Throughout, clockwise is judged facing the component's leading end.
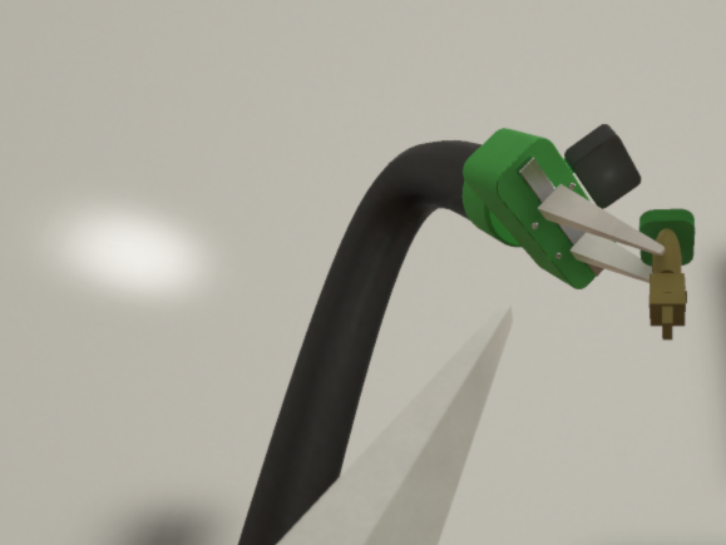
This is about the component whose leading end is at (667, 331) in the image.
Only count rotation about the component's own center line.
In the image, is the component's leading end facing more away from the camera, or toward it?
toward
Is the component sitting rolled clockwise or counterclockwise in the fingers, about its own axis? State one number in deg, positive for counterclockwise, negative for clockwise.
-19
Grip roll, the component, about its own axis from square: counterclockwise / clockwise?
clockwise
